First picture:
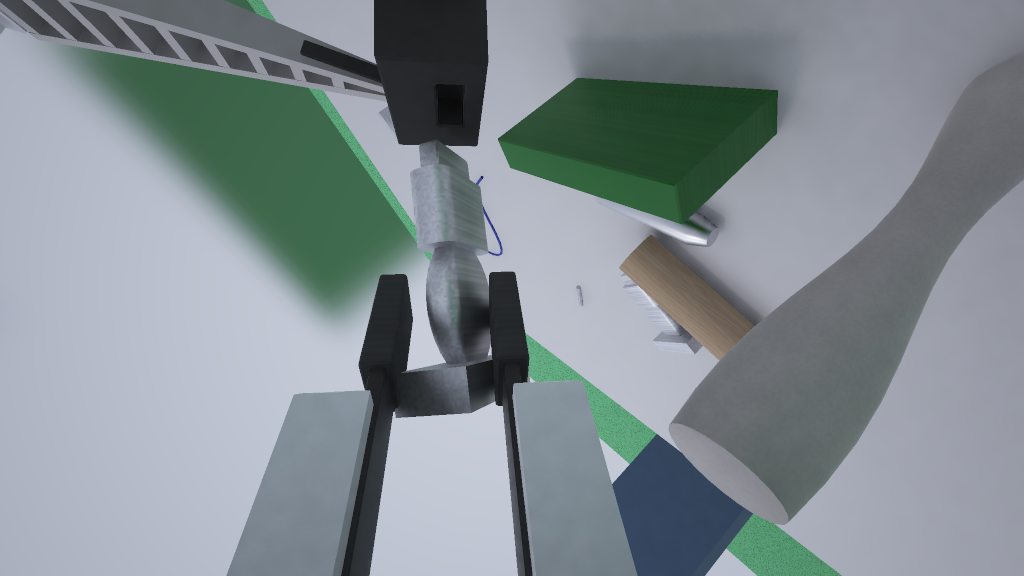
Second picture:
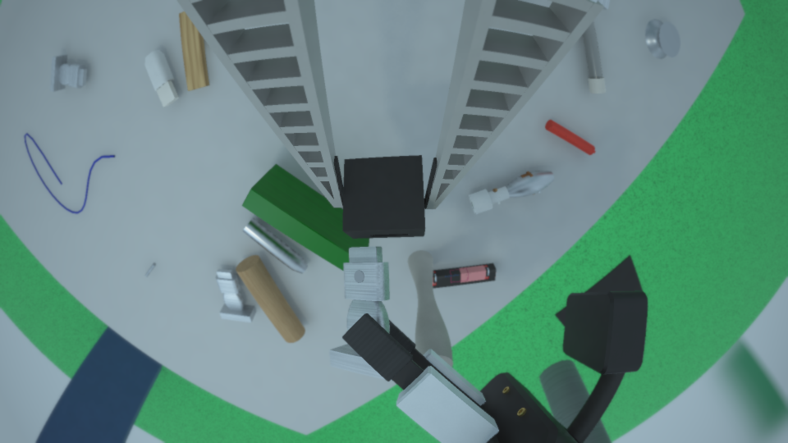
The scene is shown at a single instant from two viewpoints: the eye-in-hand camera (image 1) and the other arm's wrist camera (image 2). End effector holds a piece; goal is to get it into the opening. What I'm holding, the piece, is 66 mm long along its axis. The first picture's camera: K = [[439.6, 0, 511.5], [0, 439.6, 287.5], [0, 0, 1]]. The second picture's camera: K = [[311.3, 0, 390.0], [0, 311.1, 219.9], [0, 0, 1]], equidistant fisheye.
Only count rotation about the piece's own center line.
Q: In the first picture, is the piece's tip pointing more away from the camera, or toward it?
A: away
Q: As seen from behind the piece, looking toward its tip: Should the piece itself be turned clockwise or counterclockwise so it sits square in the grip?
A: clockwise
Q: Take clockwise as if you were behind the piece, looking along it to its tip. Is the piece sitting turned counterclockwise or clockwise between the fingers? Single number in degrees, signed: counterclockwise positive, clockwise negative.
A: 26
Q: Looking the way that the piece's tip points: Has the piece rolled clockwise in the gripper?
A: no
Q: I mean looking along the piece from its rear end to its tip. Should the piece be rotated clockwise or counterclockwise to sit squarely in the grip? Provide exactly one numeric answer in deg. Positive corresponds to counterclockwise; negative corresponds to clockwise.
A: -26
